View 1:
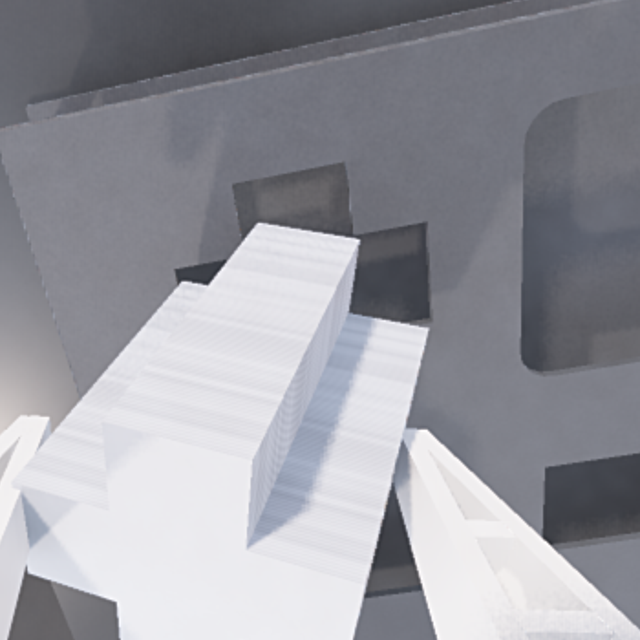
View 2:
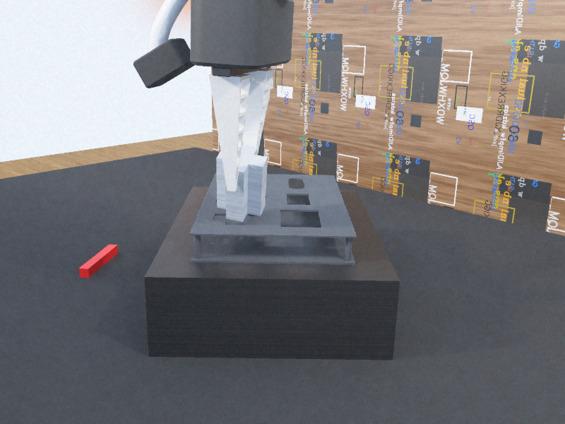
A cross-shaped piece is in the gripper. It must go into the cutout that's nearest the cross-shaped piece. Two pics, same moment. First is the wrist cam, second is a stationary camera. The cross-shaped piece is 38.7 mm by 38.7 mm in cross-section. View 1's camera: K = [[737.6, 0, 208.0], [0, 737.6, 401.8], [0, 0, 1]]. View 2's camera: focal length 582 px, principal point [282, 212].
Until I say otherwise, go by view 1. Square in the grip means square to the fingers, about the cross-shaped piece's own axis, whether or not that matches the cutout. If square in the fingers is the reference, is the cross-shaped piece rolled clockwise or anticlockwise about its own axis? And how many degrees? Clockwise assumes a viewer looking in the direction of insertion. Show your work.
Across its leading end, its midline runs from [182, 321] to [418, 370]
Square in the fingers, that would run from [182, 319] to [418, 373]
So it's rolled about 1° anticlockwise
So: Anticlockwise, 1 degree
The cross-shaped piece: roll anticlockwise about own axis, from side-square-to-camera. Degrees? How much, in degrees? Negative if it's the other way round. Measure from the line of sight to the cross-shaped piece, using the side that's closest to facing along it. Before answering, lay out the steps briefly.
Across its leading end, its midline runs from [182, 321] to [418, 370]
Square to the camera, that would run from [188, 291] to [405, 400]
So it's rolled about 18° anticlockwise
So: +18
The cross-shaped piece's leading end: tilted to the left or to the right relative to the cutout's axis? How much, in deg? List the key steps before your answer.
Leading end at [295, 345]
50 mm back along its center line: [176, 577]
If it were straight, that would be at [344, 562]
The difference has a component of 169.9 px to the left
At about 9.51 px/mm, that's 169.9 / 9.51 = 17.9 mm
Its tail end leans asin(17.9 / 50) = 21° that way, so its leading end points to the right
So: Right, 21 degrees
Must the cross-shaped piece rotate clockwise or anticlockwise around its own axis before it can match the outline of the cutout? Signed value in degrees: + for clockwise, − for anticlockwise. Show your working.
Across its leading end, its midline runs from [182, 321] to [418, 370]
Matched to the cutout, that would run from [185, 345] to [420, 345]
So it's rolled about 14° clockwise
So: -14
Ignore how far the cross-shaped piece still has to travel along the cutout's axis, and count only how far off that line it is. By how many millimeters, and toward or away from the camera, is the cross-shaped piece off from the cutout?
3.1 mm away from the camera.
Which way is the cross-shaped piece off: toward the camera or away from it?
Away from the camera, 3.1 mm.
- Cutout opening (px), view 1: [305, 296]
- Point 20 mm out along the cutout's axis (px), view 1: [320, 348]
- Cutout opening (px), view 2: [237, 217]
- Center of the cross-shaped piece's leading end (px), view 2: [241, 206]
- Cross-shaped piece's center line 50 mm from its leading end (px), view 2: [242, 157]
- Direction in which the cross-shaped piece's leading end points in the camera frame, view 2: [-0.06, 0.78, 0.62]
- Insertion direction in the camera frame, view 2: [-0.02, 0.95, 0.30]
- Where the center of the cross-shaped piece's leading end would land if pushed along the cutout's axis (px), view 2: [241, 218]
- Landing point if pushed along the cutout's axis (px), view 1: [289, 318]
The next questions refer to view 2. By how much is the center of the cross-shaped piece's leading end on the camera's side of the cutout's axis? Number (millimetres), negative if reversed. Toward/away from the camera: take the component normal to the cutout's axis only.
+3.5
